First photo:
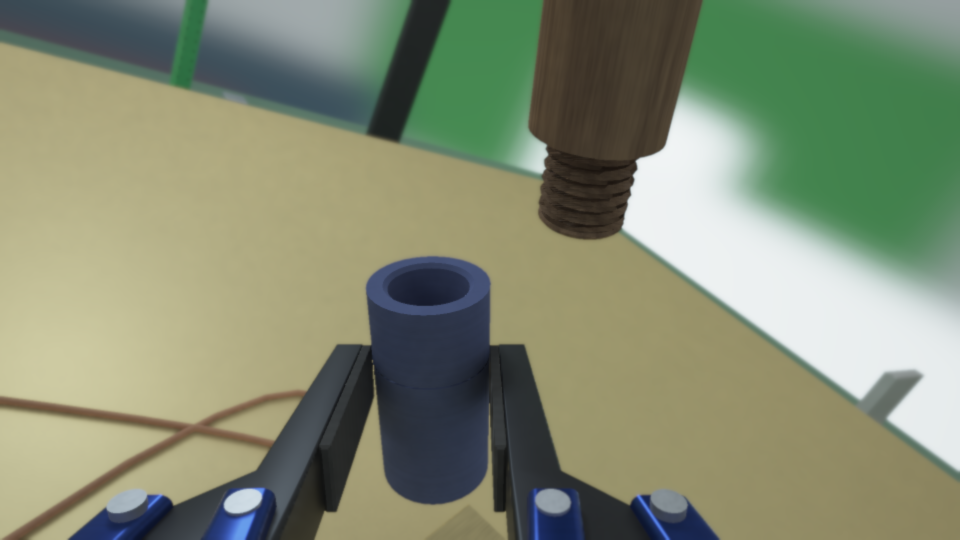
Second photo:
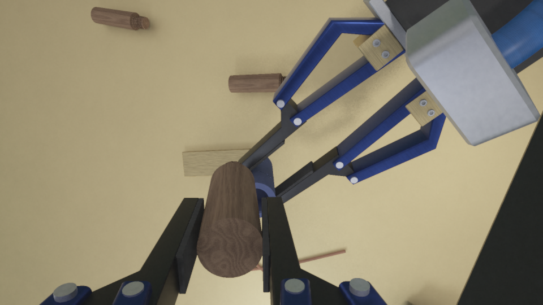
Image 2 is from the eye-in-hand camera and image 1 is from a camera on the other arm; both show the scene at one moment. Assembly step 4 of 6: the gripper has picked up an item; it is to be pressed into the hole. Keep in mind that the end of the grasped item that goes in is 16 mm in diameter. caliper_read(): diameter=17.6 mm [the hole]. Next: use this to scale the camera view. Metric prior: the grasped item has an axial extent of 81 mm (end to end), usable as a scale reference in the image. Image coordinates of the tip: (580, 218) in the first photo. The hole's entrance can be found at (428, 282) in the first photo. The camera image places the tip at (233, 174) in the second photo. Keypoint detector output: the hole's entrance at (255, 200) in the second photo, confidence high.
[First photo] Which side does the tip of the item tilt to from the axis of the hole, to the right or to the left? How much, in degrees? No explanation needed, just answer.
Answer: Left, 3.6°
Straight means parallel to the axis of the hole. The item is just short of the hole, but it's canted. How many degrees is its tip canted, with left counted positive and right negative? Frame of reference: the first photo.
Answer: +3.6°
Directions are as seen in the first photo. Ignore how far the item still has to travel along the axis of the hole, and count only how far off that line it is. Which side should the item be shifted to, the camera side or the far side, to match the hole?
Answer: The far side, 9.7 mm.
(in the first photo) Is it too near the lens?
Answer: Yes
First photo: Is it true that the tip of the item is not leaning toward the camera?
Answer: Yes
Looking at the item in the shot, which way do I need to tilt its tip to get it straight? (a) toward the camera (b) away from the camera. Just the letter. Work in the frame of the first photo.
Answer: a
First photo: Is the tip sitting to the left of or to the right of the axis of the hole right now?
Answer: Right
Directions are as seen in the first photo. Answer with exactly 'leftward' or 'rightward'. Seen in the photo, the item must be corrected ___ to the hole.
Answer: leftward
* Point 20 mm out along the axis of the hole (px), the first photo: (424, 193)
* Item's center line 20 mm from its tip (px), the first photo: (600, 110)
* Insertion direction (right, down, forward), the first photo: [0.00, 0.89, 0.45]
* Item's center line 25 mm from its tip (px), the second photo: (232, 189)
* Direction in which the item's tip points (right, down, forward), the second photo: [-0.10, -0.23, 0.97]
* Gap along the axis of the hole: 19.0 mm
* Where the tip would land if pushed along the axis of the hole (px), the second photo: (235, 160)
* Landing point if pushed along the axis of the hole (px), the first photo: (571, 309)
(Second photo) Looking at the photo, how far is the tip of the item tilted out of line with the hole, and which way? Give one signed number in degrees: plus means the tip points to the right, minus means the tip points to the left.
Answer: -3.0°
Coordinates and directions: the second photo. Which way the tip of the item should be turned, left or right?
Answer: It should be turned to the right.
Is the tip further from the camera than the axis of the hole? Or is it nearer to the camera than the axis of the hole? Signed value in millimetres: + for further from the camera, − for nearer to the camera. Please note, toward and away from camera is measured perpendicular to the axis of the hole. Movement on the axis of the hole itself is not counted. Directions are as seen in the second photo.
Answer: -27.1
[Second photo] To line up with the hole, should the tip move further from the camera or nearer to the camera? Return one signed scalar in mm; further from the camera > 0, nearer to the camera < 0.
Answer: 27.1
